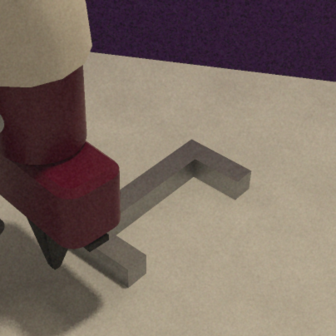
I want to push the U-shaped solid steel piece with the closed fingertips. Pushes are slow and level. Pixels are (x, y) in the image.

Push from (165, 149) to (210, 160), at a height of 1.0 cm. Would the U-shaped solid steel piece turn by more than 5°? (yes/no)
yes
